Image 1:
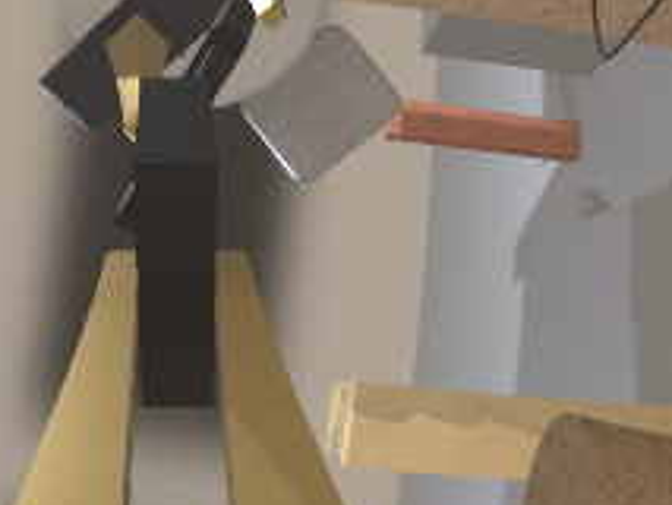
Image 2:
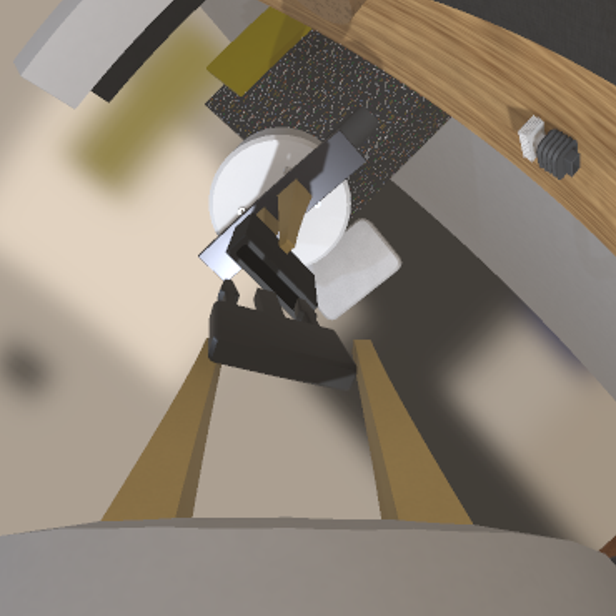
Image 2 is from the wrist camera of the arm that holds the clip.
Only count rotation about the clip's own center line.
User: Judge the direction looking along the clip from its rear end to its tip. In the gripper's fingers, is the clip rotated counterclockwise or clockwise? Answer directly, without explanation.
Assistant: Clockwise
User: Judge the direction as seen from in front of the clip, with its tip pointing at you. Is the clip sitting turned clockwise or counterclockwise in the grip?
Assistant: Counterclockwise
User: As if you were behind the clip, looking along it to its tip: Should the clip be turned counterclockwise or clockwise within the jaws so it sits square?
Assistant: Counterclockwise
